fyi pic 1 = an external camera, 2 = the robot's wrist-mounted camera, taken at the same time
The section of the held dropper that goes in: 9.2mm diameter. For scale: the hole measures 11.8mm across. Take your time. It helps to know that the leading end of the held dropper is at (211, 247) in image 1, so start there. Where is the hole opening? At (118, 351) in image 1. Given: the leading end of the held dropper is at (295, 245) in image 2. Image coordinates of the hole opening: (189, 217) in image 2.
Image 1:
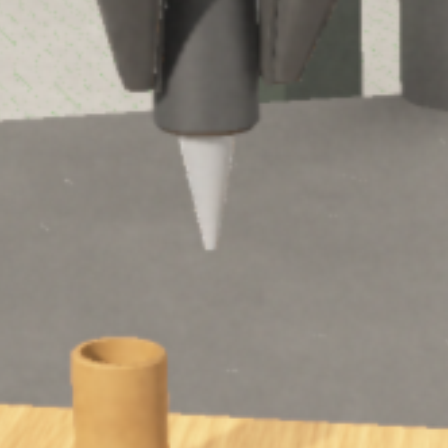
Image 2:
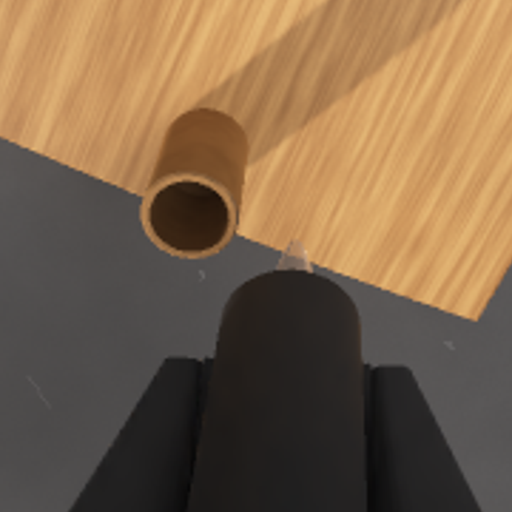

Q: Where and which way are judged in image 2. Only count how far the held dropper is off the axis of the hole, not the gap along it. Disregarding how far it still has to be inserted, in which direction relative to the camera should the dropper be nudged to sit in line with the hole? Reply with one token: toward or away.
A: away
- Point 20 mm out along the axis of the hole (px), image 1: (115, 222)
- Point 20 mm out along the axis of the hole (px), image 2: (172, 287)
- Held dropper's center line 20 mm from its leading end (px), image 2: (290, 329)
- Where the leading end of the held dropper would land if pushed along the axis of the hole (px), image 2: (297, 198)
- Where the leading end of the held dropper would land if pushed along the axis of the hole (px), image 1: (213, 336)

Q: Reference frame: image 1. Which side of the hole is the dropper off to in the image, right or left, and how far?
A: Right, 14.3 mm
